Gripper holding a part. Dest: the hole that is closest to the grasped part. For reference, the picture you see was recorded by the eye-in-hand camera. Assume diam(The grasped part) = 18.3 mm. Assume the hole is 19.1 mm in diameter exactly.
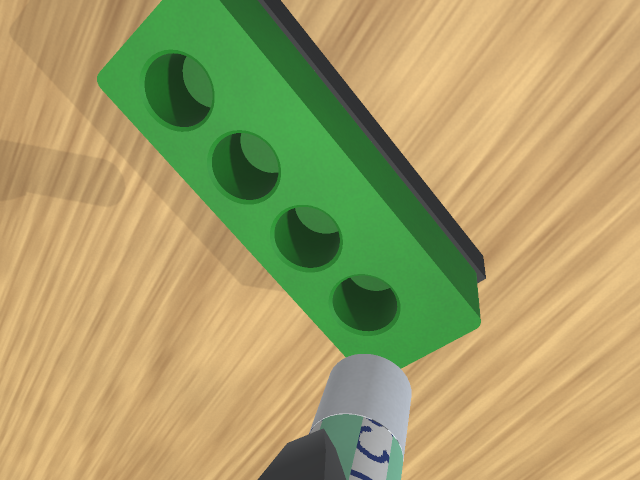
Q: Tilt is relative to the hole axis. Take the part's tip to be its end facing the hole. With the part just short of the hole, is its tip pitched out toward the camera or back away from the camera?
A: Back away from the camera
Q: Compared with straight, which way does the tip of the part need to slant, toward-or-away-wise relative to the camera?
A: Toward the camera
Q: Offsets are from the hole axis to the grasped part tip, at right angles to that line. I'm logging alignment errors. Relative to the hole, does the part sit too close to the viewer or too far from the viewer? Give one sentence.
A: It sits too close to the viewer.
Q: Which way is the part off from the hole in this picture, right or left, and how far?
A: Right, 5.7 mm
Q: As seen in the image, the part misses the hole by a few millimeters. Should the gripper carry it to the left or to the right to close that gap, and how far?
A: To the left, 5.7 mm
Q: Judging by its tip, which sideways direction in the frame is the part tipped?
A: Right
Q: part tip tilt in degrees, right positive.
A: 2
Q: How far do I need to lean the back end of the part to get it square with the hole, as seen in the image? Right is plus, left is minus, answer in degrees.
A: 2°
